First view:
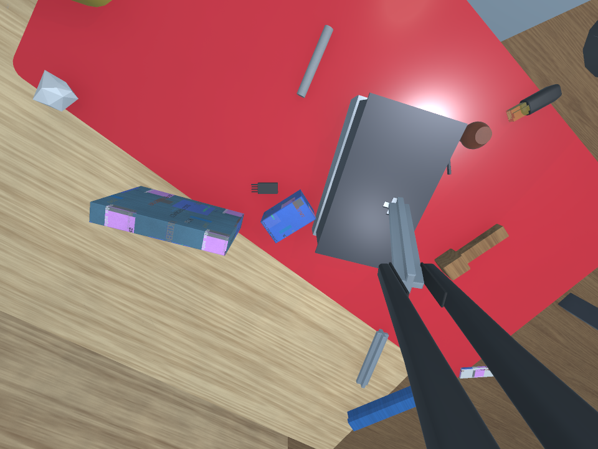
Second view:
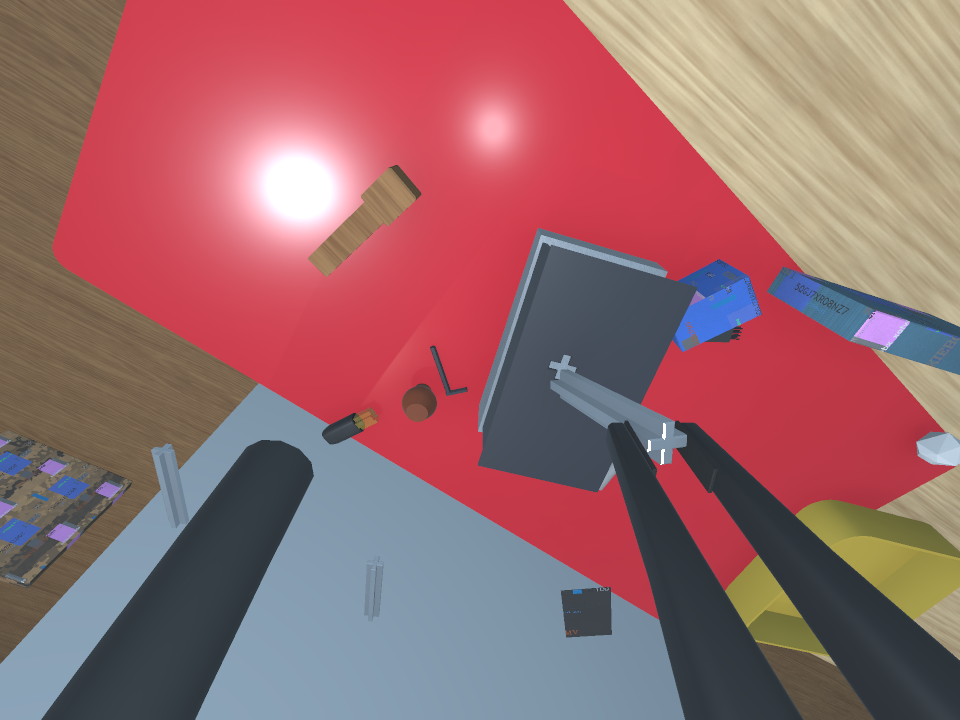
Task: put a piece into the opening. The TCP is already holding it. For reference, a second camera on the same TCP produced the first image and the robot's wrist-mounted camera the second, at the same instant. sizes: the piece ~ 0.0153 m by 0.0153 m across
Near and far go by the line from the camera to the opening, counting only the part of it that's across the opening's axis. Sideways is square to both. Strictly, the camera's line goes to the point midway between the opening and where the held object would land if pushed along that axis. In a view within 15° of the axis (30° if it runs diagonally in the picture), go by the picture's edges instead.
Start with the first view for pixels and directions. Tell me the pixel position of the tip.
(398, 205)
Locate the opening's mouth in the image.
(392, 206)
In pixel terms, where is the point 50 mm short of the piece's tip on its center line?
(403, 243)
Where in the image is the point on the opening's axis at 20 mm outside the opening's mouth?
(400, 215)
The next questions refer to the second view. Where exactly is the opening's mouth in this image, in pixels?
(563, 368)
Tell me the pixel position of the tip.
(563, 383)
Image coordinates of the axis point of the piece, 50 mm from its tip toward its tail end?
(612, 411)
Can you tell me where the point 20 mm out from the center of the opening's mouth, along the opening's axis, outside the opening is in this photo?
(570, 384)
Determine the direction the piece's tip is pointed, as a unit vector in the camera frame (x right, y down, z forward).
[-0.23, -0.20, 0.95]
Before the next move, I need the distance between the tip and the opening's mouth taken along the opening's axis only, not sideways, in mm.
9 mm
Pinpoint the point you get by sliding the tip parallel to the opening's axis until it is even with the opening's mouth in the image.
(560, 375)
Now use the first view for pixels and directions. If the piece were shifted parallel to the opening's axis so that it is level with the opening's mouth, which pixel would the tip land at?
(394, 201)
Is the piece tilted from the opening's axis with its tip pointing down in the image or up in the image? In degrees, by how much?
Up, 12°
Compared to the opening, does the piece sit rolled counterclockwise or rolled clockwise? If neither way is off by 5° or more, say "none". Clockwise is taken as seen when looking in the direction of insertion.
Counterclockwise
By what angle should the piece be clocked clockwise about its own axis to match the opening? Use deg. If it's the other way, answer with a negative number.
+15
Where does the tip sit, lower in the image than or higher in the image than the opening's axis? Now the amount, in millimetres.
Higher, 4 mm
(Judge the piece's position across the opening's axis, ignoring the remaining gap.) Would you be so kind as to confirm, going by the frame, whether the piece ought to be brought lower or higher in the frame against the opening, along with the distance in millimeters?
Lower, 4 mm
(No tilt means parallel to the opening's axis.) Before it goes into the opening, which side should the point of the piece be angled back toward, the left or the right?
It should be angled back toward the left.
